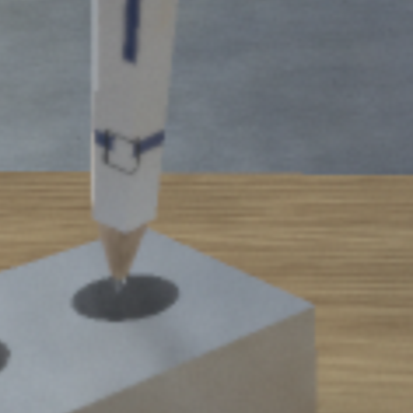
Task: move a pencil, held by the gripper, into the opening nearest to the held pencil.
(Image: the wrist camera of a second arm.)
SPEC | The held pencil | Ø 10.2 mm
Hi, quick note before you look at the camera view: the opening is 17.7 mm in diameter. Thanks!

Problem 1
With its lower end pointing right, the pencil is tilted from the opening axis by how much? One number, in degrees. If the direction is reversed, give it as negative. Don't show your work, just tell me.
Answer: -5.8
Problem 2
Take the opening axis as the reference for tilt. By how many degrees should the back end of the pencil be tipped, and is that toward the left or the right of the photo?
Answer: 5.8°, toward the left.
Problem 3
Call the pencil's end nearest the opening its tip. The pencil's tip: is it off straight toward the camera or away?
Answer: Away, by 32.0°.
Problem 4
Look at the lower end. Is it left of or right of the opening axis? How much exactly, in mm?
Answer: left, 1.1 mm
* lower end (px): (118, 291)
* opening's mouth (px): (125, 296)
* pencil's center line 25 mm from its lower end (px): (123, 195)
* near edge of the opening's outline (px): (128, 320)
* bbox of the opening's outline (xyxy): [71, 274, 179, 321]
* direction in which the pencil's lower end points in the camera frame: [-0.19, 0.48, 0.86]
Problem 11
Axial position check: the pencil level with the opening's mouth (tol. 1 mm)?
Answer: yes
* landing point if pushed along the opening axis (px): (118, 293)
